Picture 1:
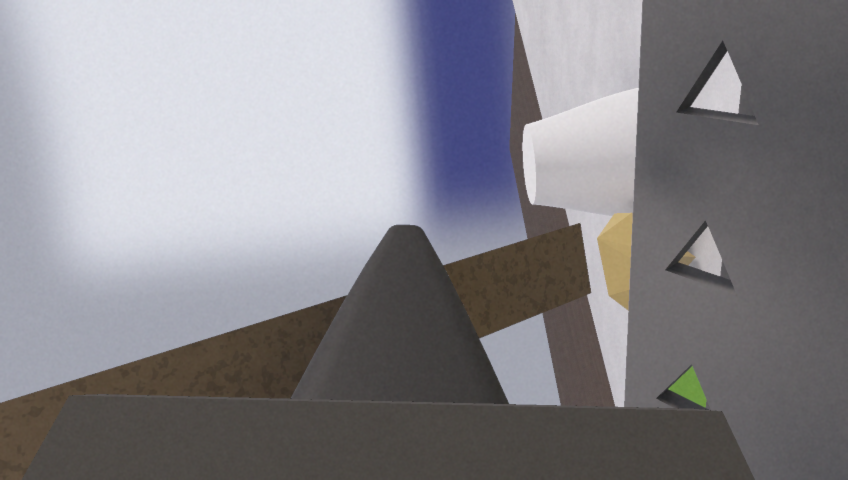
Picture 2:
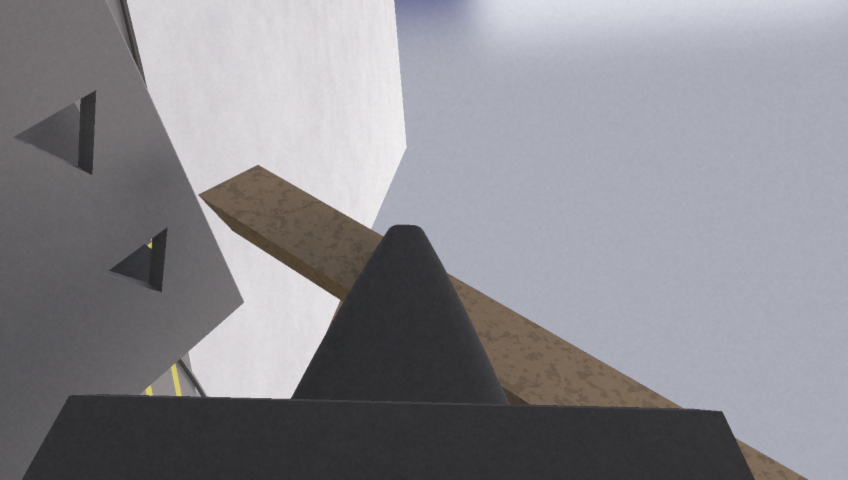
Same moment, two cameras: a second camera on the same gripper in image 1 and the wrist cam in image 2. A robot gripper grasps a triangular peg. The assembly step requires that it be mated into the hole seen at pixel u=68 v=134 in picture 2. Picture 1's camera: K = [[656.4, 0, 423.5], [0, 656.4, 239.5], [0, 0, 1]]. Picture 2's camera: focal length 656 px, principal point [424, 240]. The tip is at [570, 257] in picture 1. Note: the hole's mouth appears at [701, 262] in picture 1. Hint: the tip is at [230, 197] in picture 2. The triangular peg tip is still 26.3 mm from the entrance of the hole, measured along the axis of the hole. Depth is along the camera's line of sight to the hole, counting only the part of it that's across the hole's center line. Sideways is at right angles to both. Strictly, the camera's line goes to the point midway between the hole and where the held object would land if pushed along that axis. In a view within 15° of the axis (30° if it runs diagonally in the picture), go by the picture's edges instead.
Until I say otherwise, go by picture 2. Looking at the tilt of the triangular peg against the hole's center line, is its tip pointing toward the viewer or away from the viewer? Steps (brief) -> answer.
If it were straight, the triangular peg would be seen about 45° from end-on
It's seen about 51° from end-on
Its rear end leans 51 - 45 = 6° away from the viewer, so its tip points toward the viewer
Answer: Toward

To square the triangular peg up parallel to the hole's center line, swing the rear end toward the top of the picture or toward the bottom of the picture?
Up

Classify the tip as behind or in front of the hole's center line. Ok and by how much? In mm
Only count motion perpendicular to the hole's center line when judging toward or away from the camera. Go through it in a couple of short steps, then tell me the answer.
Picture 2: tip at [230, 197], hole at [68, 134]
Picture 1: tip at [570, 257], hole at [701, 262]
Let g be the gap along the axis, d the offset away from picture 2's camera, and s the offset downward in picture 2
s ≈ -4.0 mm
In picture 2 it looks 23.6 mm out along the axis: 0.54 g + 0.84 d + 0.03 s = 23.6
In picture 1 it looks 16.8 mm out along the axis: 0.63 g - 0.23 d - 0.75 s = 16.8
Solving: g = 26.1 mm, d = 11.5 mm
Answer: 11.5 mm behind

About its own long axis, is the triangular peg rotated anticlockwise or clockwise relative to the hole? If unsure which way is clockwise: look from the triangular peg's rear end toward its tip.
Clockwise

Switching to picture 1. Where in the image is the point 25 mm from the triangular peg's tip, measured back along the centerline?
[456, 297]

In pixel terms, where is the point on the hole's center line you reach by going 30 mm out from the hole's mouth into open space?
[597, 325]

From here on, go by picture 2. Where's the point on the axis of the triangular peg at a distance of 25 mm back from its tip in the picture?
[349, 270]

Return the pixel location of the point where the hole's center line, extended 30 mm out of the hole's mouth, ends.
[182, 200]

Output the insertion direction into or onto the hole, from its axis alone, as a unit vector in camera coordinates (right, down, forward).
[-0.79, -0.39, 0.48]

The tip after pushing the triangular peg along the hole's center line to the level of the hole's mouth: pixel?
[134, 144]

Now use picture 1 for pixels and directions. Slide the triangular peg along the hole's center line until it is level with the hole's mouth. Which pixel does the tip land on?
[661, 211]

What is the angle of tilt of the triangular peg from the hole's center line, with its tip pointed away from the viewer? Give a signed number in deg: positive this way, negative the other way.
4
